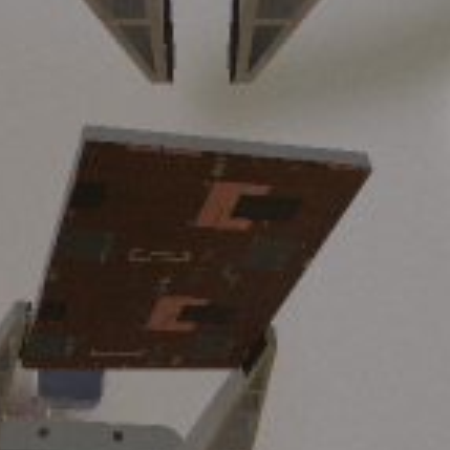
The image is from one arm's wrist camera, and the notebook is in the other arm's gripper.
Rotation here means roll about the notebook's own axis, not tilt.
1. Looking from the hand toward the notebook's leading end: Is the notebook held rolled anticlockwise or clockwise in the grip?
Clockwise
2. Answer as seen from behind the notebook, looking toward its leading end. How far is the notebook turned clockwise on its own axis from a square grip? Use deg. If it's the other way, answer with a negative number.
5
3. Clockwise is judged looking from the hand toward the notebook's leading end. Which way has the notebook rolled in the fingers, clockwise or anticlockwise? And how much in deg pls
Clockwise, 5°
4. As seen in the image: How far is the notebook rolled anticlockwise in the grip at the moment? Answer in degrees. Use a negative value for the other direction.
5
